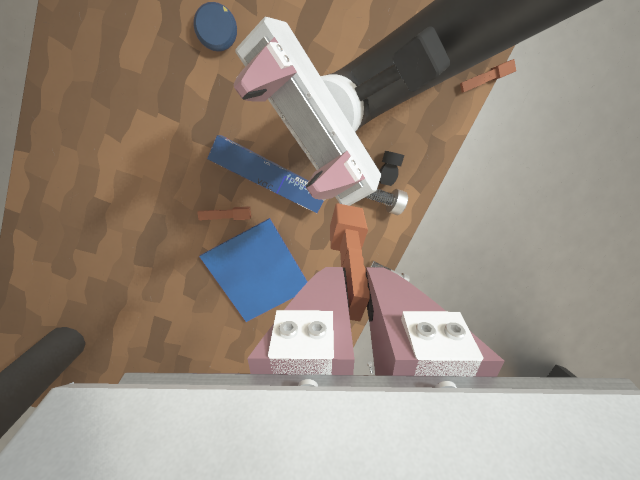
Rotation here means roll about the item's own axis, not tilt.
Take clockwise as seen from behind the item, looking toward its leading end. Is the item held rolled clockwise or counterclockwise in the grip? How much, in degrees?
12° clockwise
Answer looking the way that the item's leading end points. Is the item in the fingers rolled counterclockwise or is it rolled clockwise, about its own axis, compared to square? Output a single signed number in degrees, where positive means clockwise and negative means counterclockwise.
12
